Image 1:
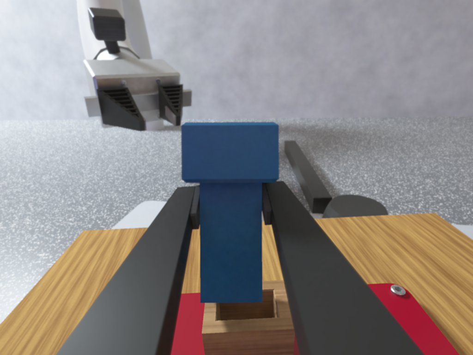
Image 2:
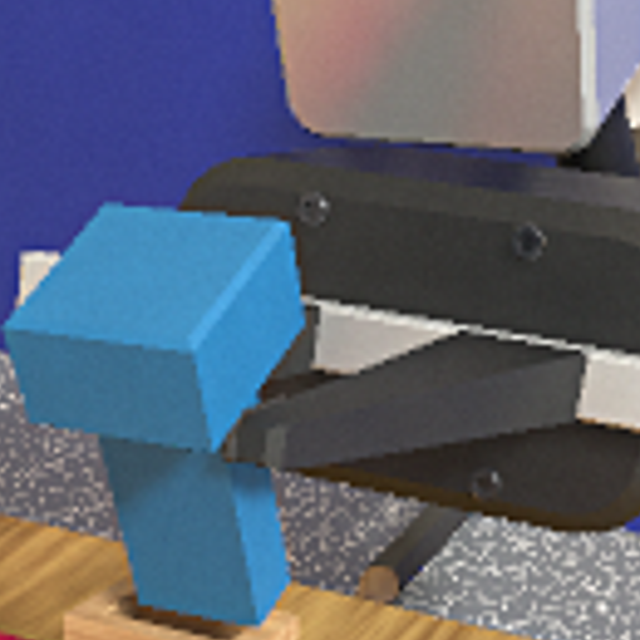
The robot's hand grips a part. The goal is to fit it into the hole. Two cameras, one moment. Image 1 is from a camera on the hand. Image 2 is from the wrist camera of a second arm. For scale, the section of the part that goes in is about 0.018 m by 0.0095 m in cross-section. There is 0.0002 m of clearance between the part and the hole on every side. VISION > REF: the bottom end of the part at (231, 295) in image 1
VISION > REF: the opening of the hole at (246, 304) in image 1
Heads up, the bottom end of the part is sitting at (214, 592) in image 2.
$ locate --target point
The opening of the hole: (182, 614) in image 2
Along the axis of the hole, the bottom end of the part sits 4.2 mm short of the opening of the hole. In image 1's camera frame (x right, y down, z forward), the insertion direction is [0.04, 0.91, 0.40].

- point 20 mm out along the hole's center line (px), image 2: (191, 473)
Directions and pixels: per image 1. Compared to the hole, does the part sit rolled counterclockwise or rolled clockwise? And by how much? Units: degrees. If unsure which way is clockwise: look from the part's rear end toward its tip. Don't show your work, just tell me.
0°
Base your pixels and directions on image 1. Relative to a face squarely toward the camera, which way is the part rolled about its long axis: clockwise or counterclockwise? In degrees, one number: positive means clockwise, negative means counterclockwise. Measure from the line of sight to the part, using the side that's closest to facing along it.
1
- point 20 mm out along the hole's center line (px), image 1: (244, 253)
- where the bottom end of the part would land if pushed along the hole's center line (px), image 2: (212, 622)
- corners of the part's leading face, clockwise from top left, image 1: (204, 288), (259, 288), (262, 302), (200, 303)
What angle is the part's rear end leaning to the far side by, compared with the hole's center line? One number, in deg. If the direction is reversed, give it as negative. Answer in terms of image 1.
24
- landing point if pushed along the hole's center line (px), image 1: (232, 305)
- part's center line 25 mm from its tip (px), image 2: (182, 444)
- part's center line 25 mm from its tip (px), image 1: (231, 213)
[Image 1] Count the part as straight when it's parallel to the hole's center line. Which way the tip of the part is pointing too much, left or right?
It points too much to the left.
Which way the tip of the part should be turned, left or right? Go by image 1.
It should be turned to the right.
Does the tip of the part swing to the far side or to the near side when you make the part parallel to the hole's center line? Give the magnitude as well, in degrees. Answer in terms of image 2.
20° to the near side
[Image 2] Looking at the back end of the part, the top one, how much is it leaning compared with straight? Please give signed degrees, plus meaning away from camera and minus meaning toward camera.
-20°
